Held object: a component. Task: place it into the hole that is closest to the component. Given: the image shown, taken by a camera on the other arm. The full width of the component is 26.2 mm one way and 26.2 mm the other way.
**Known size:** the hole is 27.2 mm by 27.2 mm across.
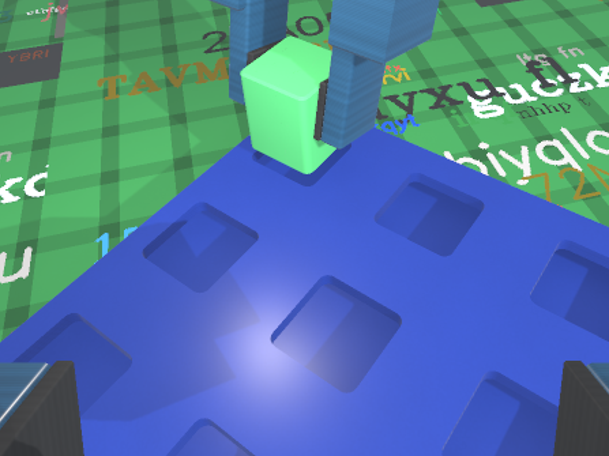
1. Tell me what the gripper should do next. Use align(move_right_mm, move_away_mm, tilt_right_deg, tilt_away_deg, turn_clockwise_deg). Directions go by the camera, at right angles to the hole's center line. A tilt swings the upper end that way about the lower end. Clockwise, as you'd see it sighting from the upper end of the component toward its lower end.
align(-0.1, -0.2, 0, 0, 0)
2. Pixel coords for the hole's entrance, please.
(302, 150)
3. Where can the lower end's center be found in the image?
(301, 141)
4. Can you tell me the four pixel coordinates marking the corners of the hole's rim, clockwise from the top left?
(248, 157), (295, 117), (354, 143), (309, 189)
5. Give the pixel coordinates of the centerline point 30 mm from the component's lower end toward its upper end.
(296, 70)
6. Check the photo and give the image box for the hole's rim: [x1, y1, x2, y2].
[248, 117, 354, 189]
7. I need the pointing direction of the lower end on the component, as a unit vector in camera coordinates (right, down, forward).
[0.04, 0.70, 0.72]
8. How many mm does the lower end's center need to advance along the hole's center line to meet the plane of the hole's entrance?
5 mm
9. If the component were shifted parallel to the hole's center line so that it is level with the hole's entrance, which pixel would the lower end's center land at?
(302, 150)
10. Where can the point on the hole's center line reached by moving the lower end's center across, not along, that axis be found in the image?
(301, 141)
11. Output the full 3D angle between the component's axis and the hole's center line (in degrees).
0 degrees
